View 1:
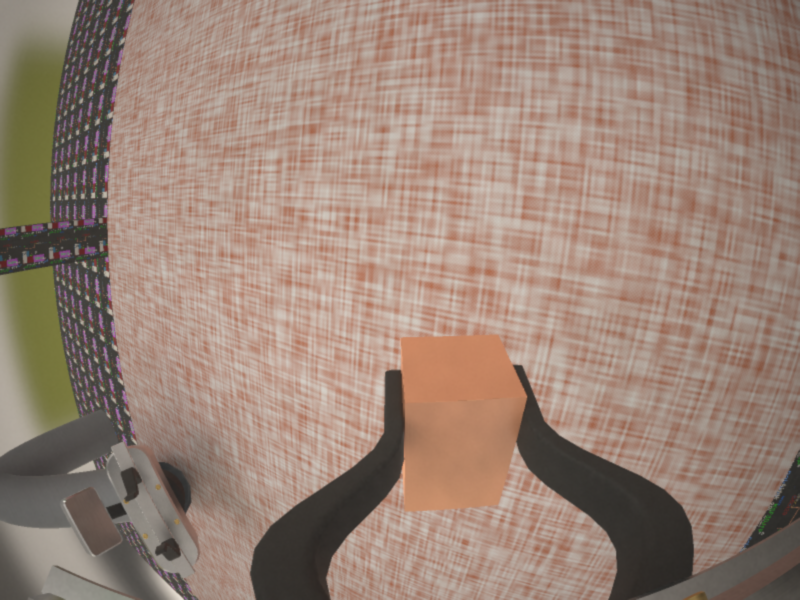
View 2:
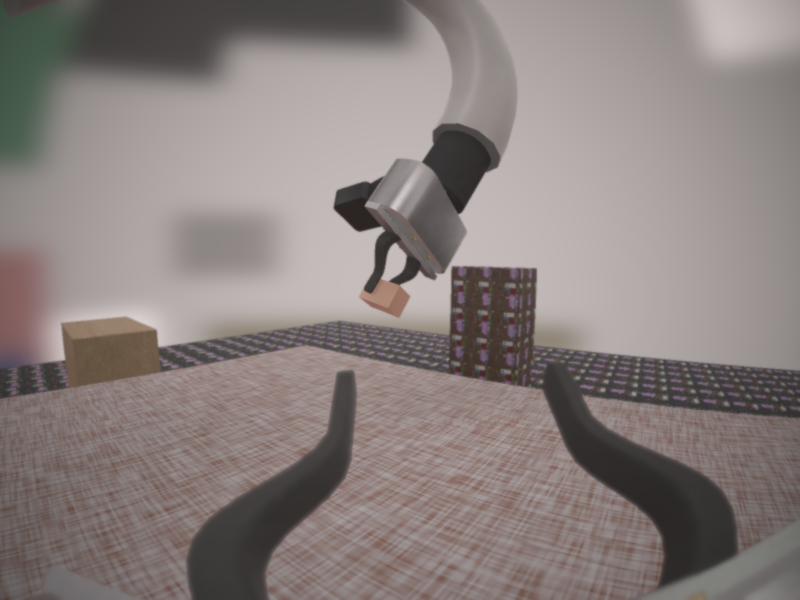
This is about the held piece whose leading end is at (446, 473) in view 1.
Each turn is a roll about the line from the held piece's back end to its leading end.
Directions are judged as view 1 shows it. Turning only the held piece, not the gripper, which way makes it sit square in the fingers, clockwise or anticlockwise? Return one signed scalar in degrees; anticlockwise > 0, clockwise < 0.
-1
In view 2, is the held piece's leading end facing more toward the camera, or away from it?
Toward
